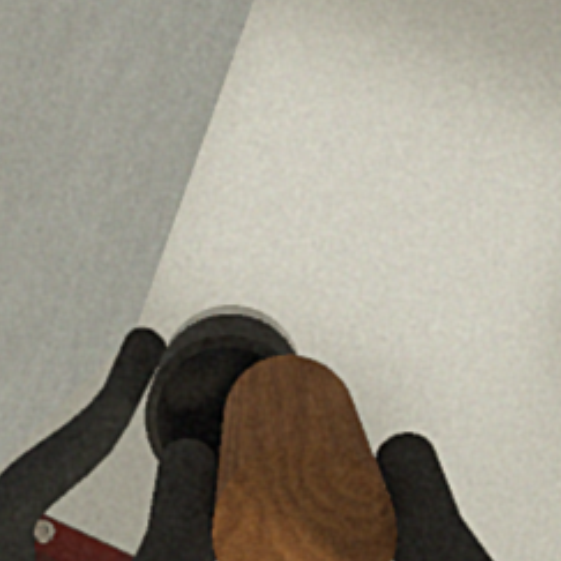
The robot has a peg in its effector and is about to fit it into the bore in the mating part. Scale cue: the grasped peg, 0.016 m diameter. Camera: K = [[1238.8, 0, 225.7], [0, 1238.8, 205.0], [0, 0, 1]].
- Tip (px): (290, 420)
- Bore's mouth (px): (227, 418)
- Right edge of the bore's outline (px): (299, 418)
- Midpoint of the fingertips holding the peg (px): (296, 473)
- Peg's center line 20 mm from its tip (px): (295, 465)
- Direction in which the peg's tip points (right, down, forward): [0.02, -0.06, 1.00]
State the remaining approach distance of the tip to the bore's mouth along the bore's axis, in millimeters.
Unclear when looking along the axis: about 0 to 16 mm. A side view would help.
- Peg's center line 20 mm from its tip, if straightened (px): (295, 465)
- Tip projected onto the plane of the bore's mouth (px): (288, 406)
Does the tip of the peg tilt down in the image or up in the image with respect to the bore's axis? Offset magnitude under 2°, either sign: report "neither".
neither
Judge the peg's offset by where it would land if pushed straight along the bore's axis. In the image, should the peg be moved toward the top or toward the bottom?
Bottom
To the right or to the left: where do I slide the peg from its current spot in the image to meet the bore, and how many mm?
To the left, 7.7 mm
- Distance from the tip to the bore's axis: 7.9 mm
